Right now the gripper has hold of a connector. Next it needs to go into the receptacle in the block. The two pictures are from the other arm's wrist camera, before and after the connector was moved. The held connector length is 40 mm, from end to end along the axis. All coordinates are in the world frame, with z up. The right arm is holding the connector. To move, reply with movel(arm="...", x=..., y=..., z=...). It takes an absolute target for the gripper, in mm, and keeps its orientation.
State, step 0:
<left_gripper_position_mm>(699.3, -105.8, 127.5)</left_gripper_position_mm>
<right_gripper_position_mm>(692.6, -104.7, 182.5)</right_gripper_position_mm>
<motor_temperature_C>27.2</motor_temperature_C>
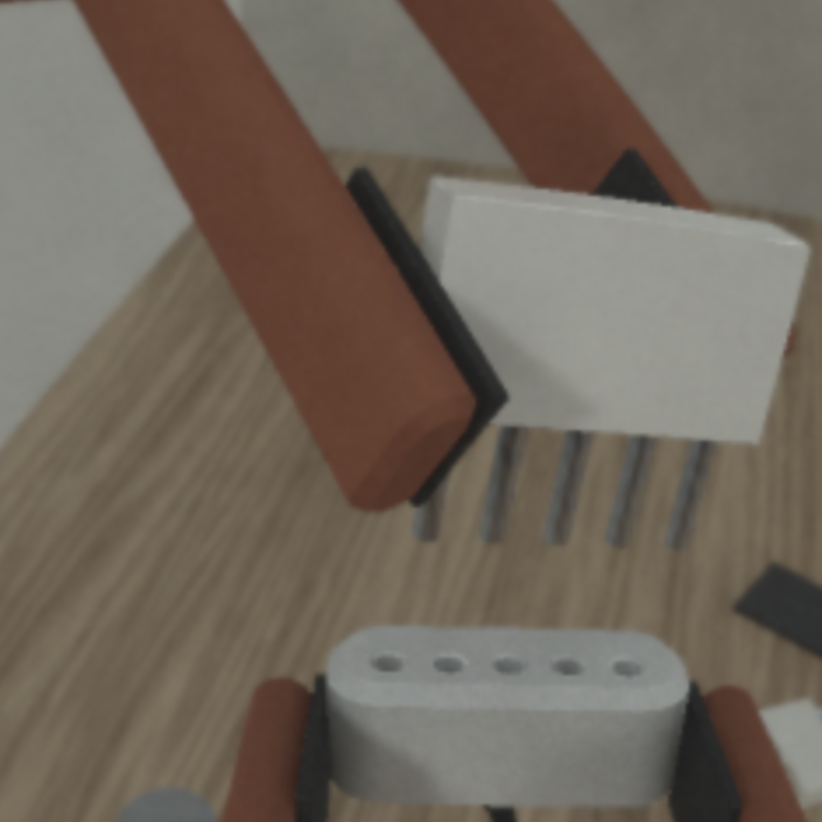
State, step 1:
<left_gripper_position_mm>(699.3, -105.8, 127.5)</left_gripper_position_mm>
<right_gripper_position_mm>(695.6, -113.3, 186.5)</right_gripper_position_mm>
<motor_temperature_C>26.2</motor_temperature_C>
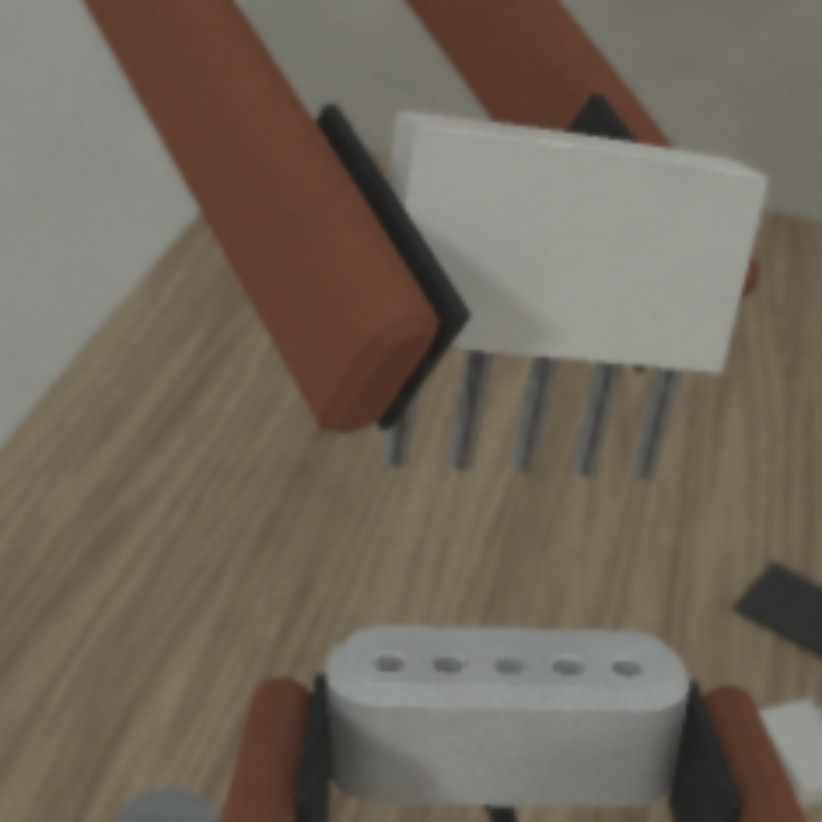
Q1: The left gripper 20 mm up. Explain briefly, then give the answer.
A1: Now at (699.3, -105.8, 127.5)
Move by (0.0, 0.0, 20.0)
x: 699.3 + 0.0 = 699.3
y: -105.8 + 0.0 = -105.8
z: 127.5 + 20.0 = 147.5
Answer: movel(arm="left", x=699.3, y=-105.8, z=147.5)
